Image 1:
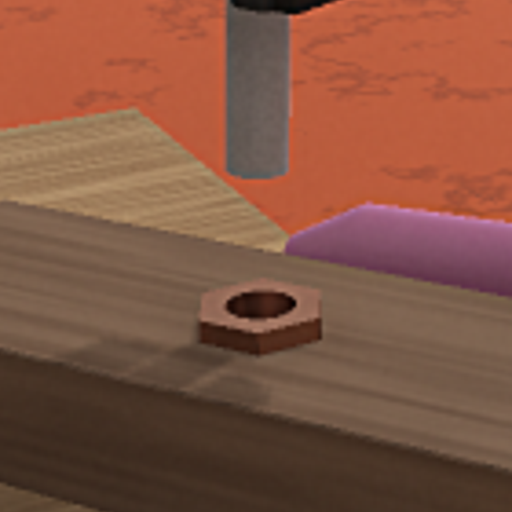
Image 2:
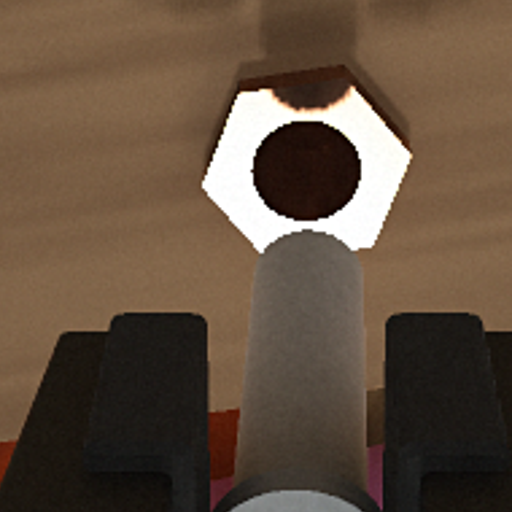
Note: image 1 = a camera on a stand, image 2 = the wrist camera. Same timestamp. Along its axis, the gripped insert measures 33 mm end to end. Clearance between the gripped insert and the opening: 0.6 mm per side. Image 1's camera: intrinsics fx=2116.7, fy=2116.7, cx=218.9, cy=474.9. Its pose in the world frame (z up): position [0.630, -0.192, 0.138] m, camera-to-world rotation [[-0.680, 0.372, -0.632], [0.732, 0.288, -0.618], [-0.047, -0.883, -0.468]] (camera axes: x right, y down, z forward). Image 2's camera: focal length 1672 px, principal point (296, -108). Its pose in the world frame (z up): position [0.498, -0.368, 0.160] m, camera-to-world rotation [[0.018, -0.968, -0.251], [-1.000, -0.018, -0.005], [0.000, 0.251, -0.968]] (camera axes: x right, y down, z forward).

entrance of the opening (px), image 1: (260, 304)
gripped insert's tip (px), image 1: (256, 168)
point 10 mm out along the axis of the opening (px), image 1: (257, 235)
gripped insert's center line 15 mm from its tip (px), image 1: (257, 56)
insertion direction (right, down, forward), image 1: [0.05, 0.88, 0.47]
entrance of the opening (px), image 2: (306, 171)
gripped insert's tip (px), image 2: (308, 278)
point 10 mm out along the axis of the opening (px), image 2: (307, 221)
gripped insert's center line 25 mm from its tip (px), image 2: (300, 484)
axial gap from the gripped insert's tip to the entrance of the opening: 19 mm
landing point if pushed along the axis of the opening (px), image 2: (306, 175)
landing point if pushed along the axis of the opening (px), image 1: (262, 303)
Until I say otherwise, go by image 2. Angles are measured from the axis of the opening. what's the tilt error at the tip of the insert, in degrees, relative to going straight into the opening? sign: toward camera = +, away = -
+3°
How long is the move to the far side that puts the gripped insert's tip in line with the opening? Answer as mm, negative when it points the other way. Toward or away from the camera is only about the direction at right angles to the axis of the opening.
0
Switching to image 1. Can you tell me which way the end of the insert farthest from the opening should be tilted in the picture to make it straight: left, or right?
Left
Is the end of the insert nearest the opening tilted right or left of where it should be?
left
